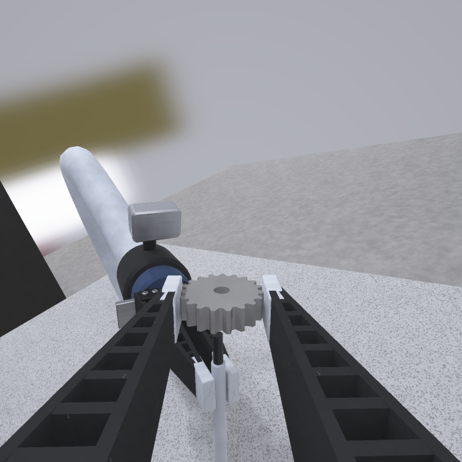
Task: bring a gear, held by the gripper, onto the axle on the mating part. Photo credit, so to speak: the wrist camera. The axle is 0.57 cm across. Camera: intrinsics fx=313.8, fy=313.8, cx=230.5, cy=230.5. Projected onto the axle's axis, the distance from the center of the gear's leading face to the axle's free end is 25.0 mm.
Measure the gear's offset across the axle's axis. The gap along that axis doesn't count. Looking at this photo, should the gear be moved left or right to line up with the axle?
It should be moved left.
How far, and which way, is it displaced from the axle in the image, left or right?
2.4 mm right
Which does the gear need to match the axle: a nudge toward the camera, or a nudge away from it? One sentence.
It needs a nudge away from the camera.
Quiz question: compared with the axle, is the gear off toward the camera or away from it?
Toward it
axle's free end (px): [217, 334]
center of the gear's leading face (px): [221, 310]
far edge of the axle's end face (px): [217, 331]
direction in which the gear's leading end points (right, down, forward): [-0.01, 0.97, 0.25]
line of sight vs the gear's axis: 61°
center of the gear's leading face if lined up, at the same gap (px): [216, 292]
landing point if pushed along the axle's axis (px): [222, 357]
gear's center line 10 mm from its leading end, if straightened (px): [221, 291]
